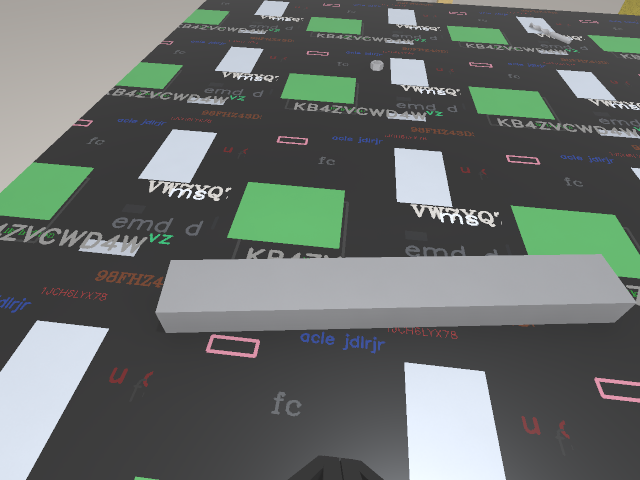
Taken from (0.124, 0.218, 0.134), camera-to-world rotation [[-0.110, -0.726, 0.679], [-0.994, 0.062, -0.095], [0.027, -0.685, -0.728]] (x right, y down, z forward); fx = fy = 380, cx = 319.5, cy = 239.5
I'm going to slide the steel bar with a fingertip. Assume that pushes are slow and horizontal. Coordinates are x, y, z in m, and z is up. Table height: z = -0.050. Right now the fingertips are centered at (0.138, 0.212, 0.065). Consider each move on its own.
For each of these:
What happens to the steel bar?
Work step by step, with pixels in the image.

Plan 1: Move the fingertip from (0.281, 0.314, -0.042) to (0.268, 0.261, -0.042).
Center of mass: (394, 291)
Path: (122, 261) to (212, 272)
Looking along the push, its line passes 0.001 m right of the center of mass.
That leaves almost no lever to turn it.
Answer: It slides along with almost no turn.

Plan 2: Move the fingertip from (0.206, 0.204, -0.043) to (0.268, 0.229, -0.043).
Center of mass: (394, 291)
Path: (320, 363) to (267, 268)
Looking along the push, its line passes 0.056 m left of the center of mass.
Pushing on the left turns it clockwise.
Answer: It slides, and turns clockwise by about 15° (seen from above).
